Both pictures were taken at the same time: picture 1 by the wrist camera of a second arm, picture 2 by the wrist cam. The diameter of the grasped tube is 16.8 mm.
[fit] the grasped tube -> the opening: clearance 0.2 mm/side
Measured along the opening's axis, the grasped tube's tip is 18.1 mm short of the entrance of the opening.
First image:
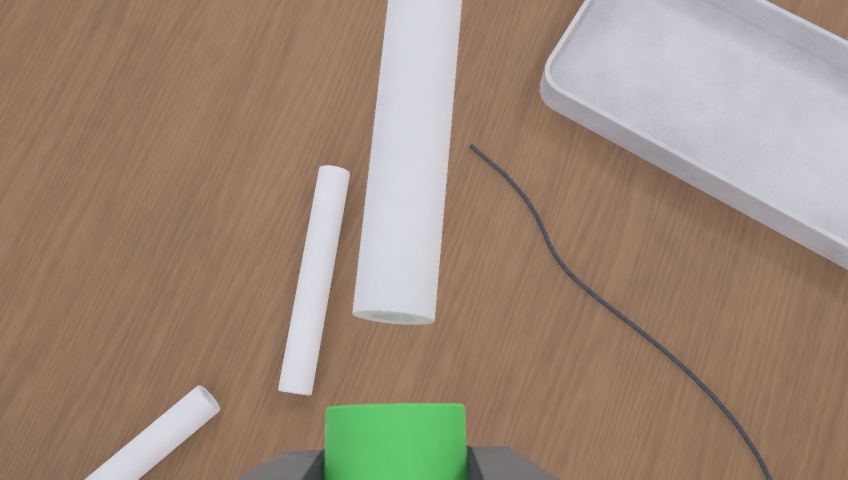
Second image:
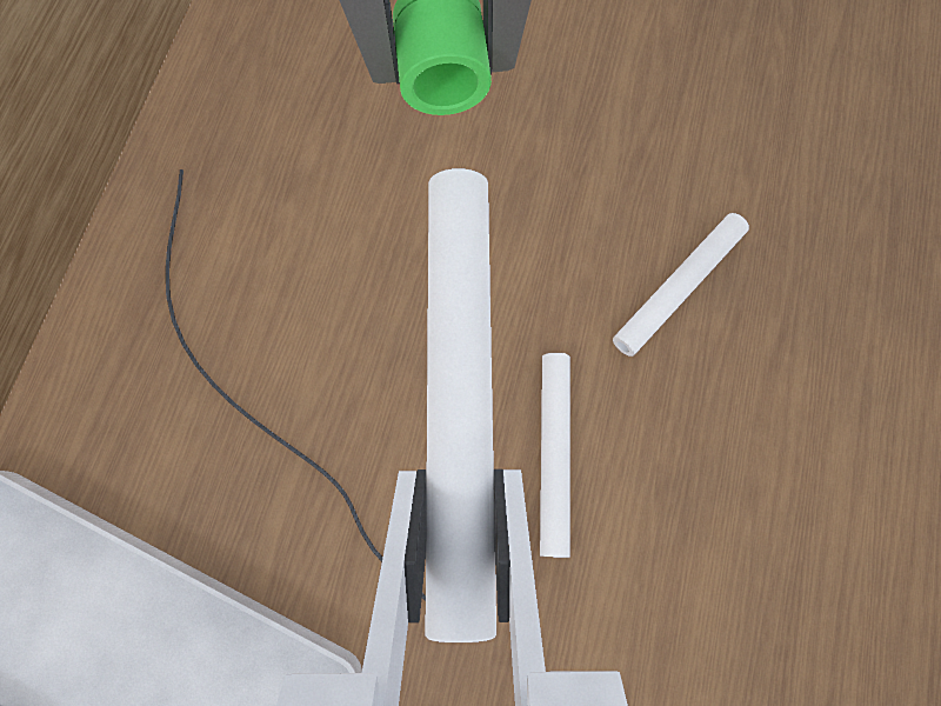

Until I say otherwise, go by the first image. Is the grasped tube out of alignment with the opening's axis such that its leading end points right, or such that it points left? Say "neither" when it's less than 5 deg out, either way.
Left
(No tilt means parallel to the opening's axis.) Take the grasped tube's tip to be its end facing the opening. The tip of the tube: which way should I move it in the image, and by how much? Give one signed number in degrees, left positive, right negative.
-6°
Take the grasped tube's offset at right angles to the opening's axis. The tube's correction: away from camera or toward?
Toward the camera.
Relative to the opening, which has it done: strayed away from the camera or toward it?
away
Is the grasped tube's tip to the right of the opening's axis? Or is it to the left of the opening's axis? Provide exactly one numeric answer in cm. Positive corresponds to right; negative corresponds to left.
-0.02
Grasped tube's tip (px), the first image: (393, 317)
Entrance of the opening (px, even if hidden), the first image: (395, 406)
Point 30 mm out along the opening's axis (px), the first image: (394, 238)
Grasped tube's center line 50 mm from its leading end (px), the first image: (415, 93)
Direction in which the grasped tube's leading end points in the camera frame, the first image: [-0.09, 0.97, -0.25]
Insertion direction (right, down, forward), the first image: [0.02, 0.97, -0.25]
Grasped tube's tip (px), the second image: (458, 184)
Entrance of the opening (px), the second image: (446, 87)
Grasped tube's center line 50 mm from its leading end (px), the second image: (459, 355)
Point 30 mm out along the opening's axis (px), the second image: (459, 189)
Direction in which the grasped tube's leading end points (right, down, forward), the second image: [-0.01, -0.96, 0.26]
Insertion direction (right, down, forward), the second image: [-0.12, -0.96, 0.26]
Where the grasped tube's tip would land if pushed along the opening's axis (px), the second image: (451, 129)
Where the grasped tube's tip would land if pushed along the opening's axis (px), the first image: (394, 408)
